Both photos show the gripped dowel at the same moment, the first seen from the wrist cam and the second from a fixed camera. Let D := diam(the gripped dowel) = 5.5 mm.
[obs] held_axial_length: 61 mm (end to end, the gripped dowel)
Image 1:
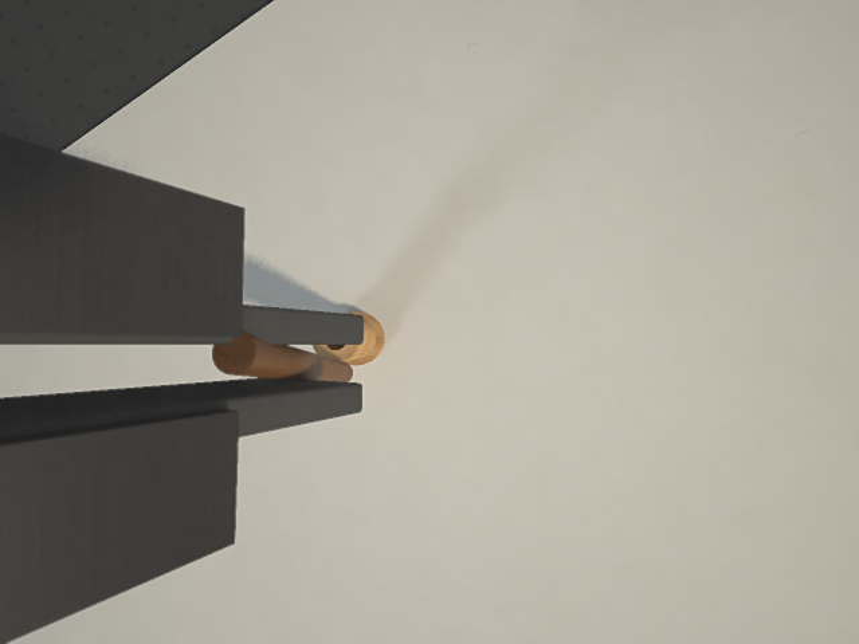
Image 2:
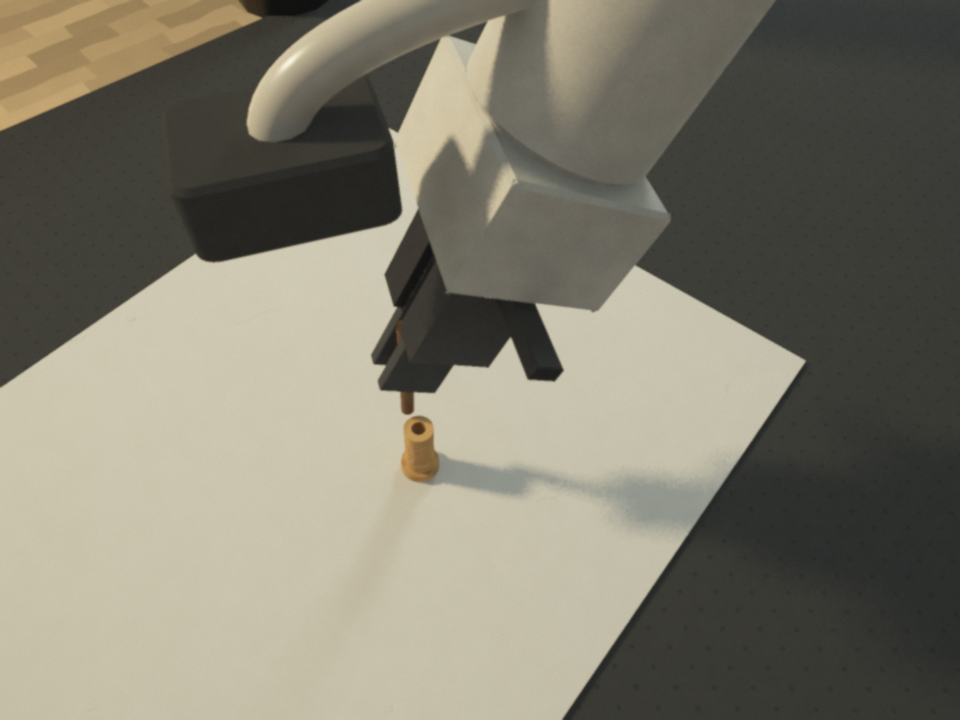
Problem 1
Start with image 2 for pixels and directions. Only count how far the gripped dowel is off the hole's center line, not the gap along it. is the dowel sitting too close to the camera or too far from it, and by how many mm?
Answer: too far from the camera, 7.9 mm
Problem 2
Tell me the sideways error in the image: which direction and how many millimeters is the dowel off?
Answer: Left, 3.9 mm
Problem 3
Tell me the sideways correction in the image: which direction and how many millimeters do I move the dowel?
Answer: Right, 3.9 mm
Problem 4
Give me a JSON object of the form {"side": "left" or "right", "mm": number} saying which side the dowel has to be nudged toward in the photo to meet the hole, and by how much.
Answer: {"side": "right", "mm": 3.9}
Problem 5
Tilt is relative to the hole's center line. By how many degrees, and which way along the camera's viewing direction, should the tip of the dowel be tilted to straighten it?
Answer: 6.1° toward the camera
